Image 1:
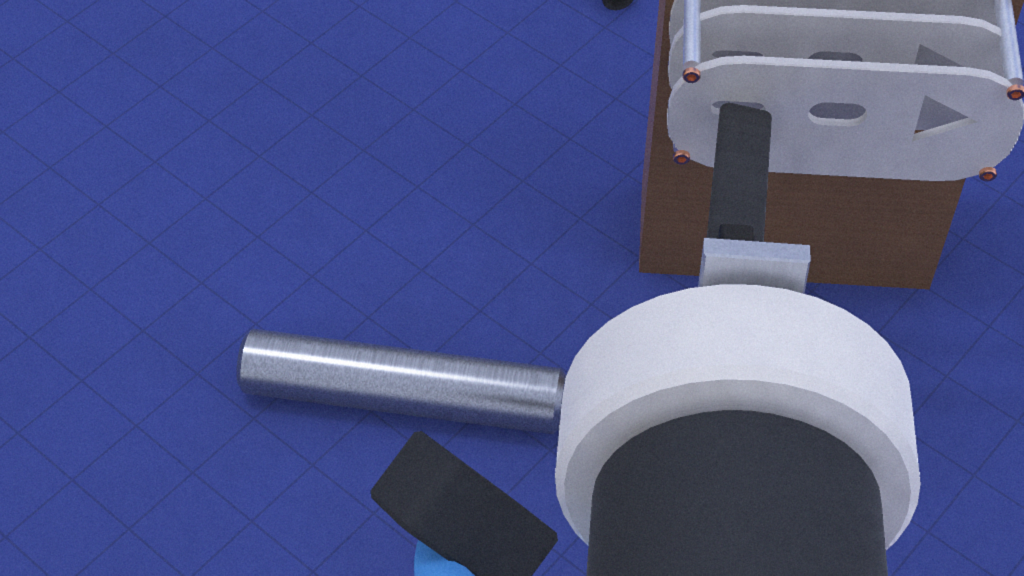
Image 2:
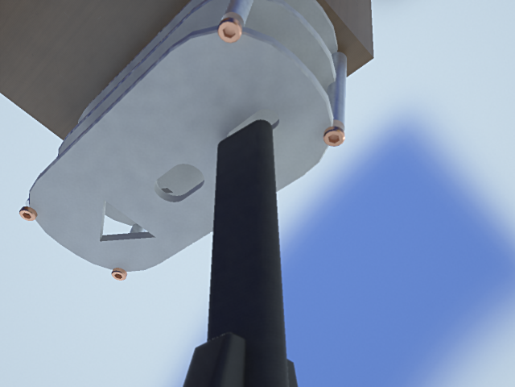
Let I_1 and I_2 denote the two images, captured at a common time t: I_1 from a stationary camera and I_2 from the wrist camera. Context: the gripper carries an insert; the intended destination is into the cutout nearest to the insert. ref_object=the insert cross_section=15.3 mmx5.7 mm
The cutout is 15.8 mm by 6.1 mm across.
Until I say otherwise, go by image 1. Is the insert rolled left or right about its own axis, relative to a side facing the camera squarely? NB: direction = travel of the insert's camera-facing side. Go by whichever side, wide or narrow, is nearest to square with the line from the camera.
Right
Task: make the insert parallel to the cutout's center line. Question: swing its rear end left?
No
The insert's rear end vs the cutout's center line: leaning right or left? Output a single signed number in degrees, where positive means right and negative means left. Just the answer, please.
-3
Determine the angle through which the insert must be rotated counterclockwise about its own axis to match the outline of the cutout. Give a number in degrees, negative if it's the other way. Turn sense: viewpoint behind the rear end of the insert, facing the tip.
+8
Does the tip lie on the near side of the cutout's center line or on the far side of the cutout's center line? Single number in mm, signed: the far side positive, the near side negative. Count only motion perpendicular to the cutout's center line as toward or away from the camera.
+0.4
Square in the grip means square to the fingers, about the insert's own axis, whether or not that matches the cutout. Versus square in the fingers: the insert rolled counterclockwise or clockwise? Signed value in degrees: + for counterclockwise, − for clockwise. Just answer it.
-9
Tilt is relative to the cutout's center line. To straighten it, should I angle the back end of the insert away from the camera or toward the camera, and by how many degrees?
Away from the camera, 9 degrees
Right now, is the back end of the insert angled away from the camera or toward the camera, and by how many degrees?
Toward the camera, 9 degrees
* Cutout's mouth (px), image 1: [738, 109]
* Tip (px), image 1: [745, 114]
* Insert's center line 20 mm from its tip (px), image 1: [742, 158]
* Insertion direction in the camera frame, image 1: [0.08, -0.80, 0.60]
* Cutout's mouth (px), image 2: [252, 130]
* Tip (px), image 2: [244, 138]
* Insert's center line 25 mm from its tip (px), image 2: [244, 214]
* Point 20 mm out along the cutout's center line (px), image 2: [238, 183]
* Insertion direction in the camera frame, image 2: [0.14, -0.67, 0.73]
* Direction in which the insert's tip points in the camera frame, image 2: [-0.02, -0.71, 0.70]
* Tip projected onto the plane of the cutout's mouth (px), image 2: [245, 134]
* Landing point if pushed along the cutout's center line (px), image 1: [745, 109]
